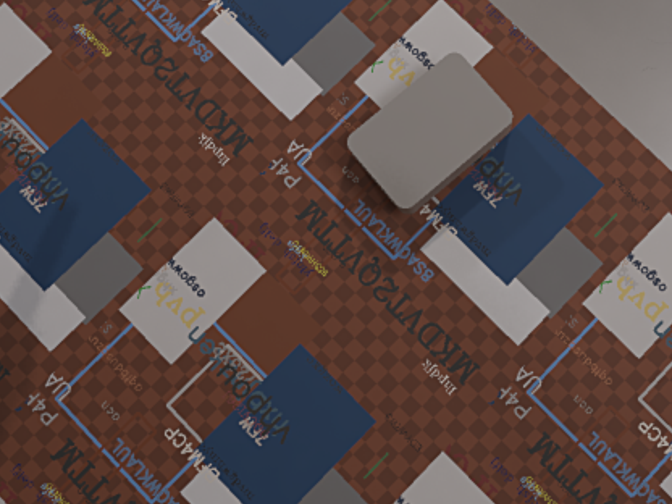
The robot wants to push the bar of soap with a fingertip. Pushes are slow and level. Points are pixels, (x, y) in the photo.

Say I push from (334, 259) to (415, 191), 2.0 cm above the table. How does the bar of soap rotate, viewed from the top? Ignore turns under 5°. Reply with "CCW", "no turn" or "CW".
CCW
